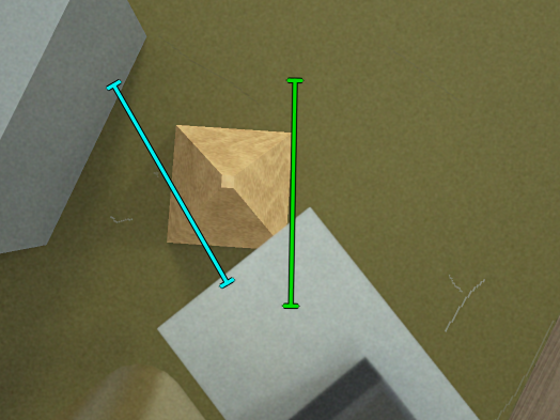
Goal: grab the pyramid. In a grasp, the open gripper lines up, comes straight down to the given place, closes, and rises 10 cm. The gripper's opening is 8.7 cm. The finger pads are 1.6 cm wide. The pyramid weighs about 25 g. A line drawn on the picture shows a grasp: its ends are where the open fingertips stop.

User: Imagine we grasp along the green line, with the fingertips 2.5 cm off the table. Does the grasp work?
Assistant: No
